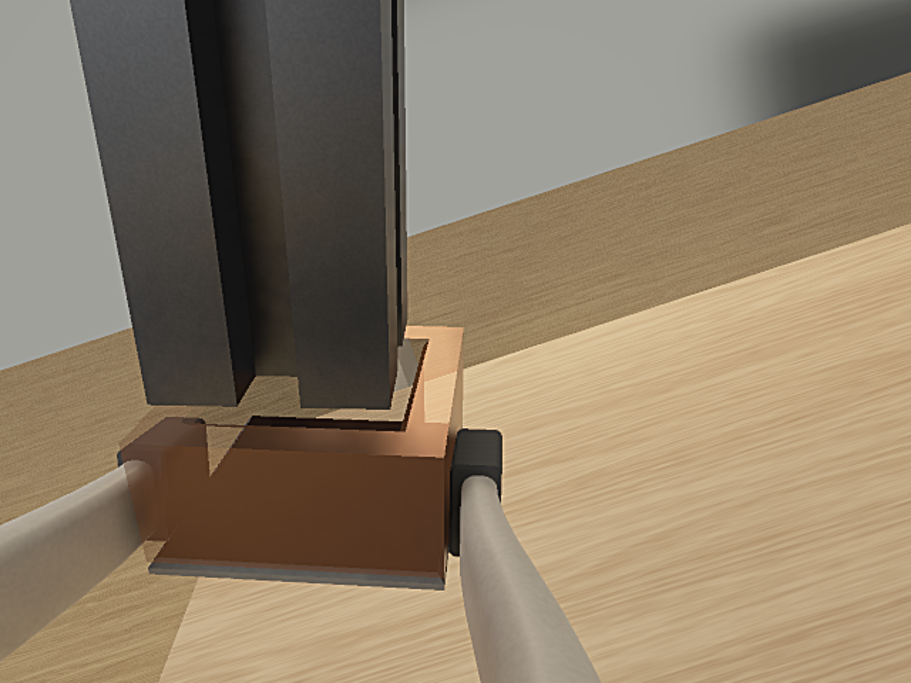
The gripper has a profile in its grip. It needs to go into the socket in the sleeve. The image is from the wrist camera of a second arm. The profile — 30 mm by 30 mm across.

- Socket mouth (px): (320, 375)
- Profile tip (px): (295, 355)
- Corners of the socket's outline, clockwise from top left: (259, 335), (423, 340), (399, 427), (190, 419)
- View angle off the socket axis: 63.7°
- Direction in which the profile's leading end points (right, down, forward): [-0.02, 0.91, 0.41]
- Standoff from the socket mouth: 9.7 mm
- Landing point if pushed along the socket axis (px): (301, 414)
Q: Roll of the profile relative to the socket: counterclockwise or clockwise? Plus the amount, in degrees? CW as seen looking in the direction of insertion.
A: 3.5° counterclockwise
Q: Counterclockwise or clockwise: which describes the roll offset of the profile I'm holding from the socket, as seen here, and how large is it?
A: Counterclockwise, 3.5°.
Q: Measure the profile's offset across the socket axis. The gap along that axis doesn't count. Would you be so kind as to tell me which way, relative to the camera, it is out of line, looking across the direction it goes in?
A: Toward the camera
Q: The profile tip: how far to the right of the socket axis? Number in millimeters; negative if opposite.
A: -3.4
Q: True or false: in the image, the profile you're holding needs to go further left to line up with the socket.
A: False
